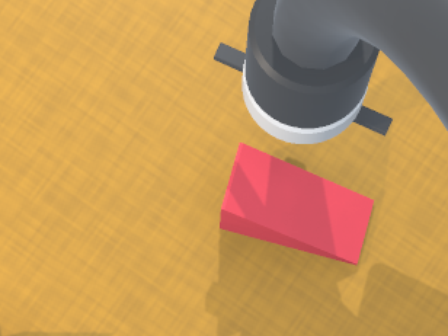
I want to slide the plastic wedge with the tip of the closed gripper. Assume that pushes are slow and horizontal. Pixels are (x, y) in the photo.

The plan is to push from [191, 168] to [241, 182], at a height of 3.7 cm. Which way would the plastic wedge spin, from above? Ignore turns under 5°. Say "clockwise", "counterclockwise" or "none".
none
